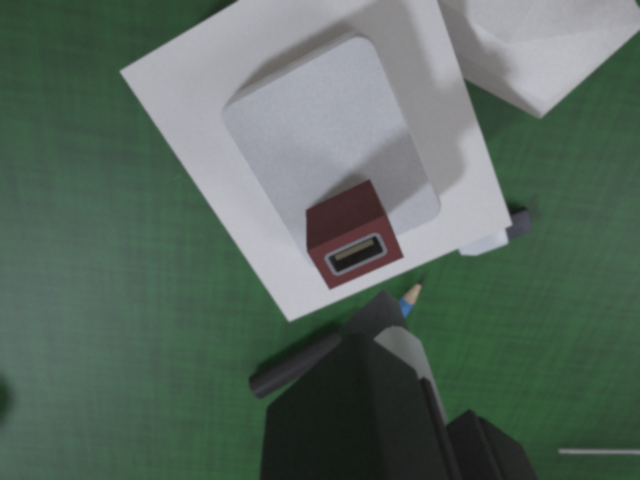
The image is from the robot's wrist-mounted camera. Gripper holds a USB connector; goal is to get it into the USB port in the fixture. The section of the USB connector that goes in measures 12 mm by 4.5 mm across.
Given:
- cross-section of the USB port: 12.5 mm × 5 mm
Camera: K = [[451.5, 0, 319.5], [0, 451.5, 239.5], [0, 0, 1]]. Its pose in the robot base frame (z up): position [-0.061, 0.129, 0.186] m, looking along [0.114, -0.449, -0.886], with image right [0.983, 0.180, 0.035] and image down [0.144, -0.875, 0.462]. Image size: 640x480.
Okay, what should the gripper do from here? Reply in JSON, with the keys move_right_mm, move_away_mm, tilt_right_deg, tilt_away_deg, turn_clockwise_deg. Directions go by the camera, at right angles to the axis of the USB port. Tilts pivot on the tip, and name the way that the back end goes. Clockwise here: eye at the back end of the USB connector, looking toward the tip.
{"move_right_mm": 0.0, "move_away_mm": 0.0, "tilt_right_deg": 0, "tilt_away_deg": 0, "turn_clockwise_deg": 22}

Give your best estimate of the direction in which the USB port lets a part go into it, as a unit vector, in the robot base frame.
[0.00, 0.00, -1.00]

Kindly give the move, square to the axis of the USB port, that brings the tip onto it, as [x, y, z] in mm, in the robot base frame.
[0.0, 0.0, 0.0]

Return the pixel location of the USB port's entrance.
(355, 254)

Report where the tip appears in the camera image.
(368, 314)

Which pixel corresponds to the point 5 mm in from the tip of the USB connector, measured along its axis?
(372, 331)

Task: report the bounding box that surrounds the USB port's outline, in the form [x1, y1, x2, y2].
[327, 235, 384, 273]

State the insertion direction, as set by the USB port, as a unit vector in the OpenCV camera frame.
[-0.04, -0.46, 0.89]

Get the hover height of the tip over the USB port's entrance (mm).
23.2 mm

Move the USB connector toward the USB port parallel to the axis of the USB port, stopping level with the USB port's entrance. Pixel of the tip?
(355, 254)

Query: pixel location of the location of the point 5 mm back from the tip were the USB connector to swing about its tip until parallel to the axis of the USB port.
(372, 331)
